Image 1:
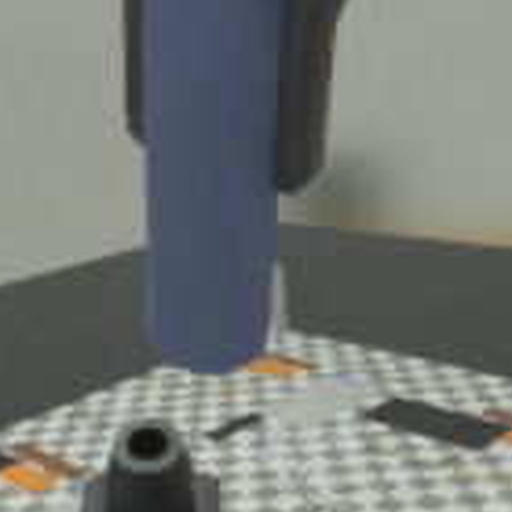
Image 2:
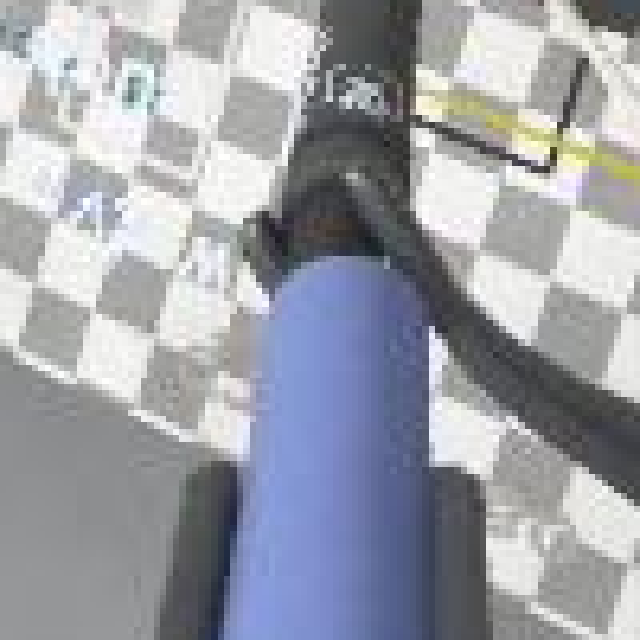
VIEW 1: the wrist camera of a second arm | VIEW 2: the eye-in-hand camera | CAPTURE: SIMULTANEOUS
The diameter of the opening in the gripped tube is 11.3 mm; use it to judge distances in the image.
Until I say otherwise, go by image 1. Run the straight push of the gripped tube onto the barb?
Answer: No. Move the gripped tube 7.5 mm left and 5.8 mm towards the camera. Then push it straight on.
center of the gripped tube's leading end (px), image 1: (208, 331)
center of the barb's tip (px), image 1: (147, 443)
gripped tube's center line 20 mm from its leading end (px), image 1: (211, 193)
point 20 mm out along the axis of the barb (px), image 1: (142, 311)
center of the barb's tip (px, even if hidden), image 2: (326, 328)
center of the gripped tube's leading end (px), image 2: (347, 323)
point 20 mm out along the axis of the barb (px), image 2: (307, 464)
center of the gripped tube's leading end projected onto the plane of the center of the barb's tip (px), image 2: (356, 250)
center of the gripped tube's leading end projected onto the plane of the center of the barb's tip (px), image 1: (208, 406)

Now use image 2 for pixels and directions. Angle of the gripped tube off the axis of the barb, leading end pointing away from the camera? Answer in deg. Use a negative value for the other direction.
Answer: -1
